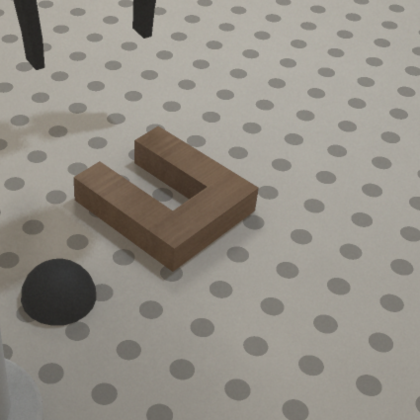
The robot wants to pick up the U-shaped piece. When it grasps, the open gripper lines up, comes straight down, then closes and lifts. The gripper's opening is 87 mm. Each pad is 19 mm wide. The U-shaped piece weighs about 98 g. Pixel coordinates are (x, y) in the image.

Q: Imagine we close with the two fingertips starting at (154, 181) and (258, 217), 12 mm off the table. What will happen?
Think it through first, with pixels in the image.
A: Way in: clear.
The fingers overlap it by 12 mm from their tips.
Width at the pads: 58 mm
Once gripped, the pads press on it about 15° from head-on.
Weight: about 98 g
Center of mass: (170, 197), 33 mm horizontally from the middle of where it's gripped
The pads can hold that.
Answer: It's held firmly, and lifts cleanly.
